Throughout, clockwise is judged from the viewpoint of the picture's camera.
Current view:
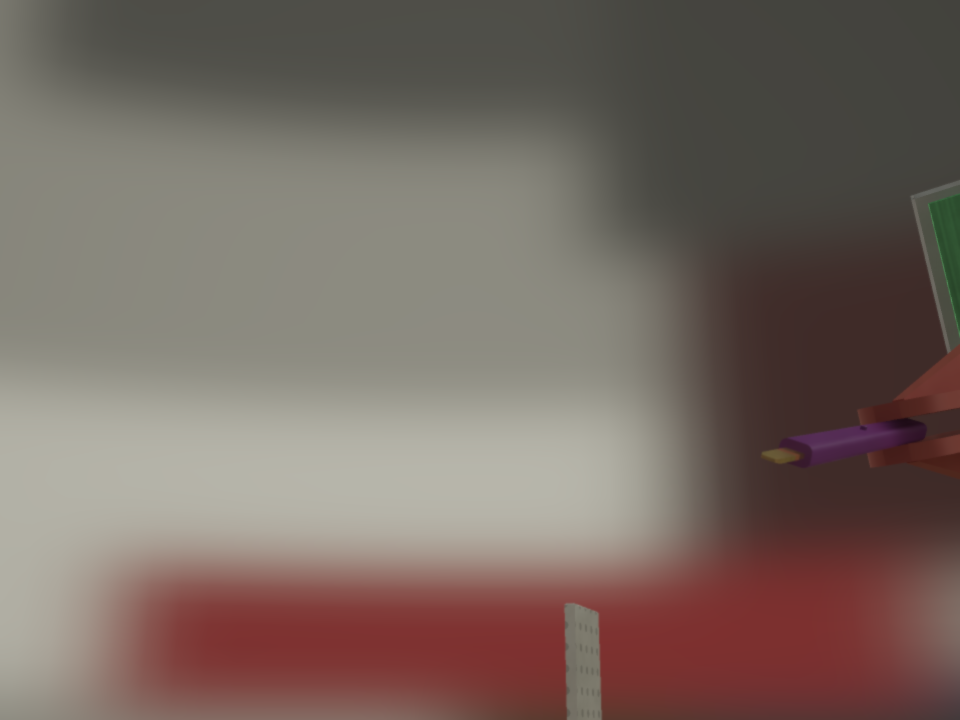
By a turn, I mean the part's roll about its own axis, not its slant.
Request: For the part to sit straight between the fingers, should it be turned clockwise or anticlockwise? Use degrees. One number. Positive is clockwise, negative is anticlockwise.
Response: -27
